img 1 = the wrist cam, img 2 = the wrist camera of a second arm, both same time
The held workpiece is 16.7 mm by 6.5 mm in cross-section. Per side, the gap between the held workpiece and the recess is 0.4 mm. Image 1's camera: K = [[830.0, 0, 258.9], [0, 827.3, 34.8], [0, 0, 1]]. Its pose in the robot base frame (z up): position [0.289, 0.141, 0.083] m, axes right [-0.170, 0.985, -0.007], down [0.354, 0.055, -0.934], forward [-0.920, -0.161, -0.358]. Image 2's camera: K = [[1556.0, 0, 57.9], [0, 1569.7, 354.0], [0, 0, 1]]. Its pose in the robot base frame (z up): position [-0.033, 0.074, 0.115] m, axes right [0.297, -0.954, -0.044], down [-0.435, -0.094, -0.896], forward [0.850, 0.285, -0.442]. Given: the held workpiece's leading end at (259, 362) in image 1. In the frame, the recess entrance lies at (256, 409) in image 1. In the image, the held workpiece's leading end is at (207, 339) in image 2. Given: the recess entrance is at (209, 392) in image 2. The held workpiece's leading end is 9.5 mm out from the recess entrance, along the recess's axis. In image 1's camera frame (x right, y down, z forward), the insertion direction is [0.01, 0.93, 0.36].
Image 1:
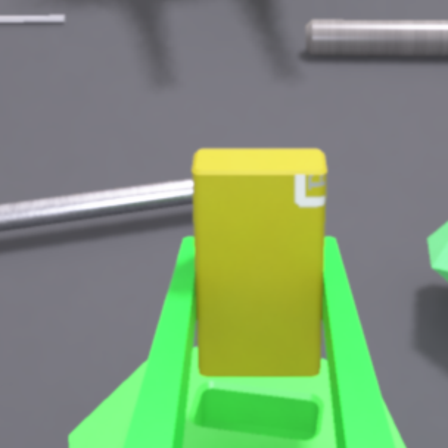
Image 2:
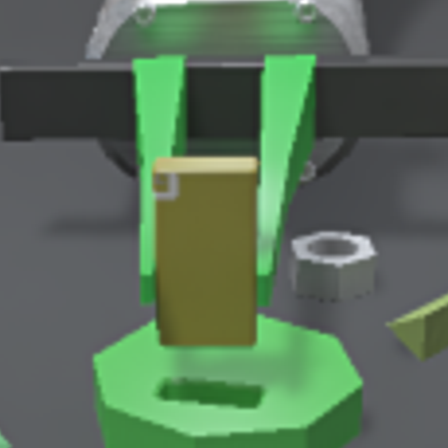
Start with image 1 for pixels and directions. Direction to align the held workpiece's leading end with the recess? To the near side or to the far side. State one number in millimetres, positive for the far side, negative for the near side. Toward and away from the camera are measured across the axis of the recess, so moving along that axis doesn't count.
1.0
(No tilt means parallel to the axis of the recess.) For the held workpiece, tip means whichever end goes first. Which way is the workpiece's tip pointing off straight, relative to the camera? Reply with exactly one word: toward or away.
toward
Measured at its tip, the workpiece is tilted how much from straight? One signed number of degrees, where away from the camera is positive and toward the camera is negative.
-2°
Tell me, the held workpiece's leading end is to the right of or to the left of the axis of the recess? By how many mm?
0.4 mm right
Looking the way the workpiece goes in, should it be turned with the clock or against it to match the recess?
With it
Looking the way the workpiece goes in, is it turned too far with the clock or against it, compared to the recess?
Against it
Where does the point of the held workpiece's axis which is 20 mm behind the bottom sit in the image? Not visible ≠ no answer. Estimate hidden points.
(259, 238)
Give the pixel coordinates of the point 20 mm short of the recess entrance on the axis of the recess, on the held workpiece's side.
(255, 295)
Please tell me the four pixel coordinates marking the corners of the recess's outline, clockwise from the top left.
(203, 383), (320, 397), (314, 438), (191, 421)
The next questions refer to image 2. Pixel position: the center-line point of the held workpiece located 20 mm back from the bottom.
(206, 230)
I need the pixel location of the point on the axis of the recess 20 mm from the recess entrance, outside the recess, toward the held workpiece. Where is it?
(209, 284)
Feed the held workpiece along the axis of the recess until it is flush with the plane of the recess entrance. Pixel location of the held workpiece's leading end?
(207, 389)
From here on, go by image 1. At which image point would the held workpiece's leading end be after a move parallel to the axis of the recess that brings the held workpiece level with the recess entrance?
(259, 415)
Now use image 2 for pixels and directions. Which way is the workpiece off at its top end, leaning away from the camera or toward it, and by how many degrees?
Toward the camera, 2°
